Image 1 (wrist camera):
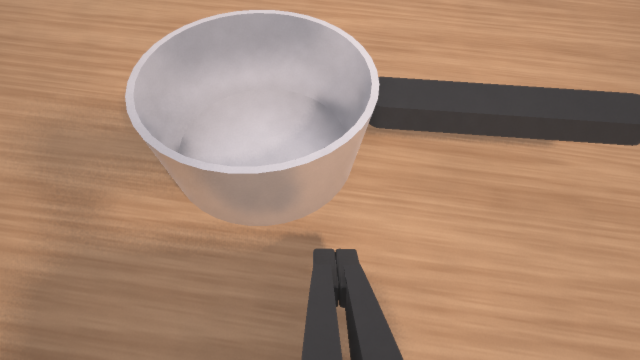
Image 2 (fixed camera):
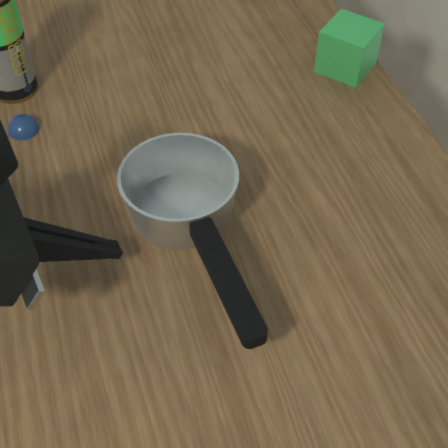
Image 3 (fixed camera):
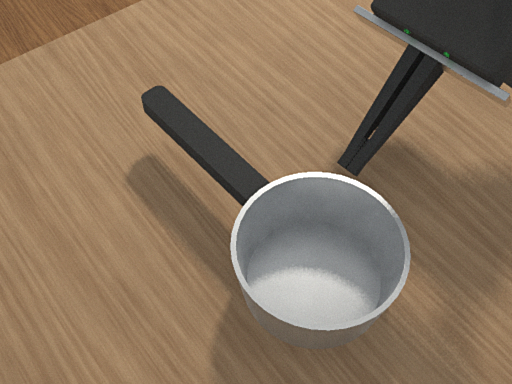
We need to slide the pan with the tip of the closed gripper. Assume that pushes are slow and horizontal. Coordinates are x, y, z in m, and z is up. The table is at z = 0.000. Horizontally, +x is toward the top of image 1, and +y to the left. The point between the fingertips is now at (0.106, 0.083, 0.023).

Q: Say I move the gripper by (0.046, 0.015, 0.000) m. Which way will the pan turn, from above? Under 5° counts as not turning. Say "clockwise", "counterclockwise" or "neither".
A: neither

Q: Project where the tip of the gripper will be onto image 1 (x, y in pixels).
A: (300, 170)

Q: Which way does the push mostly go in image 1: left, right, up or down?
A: up

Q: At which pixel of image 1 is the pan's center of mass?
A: (282, 124)

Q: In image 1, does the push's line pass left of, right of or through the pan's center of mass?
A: Through it

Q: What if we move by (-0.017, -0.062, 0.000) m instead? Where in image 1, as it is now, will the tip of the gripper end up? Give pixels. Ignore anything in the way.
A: (494, 299)
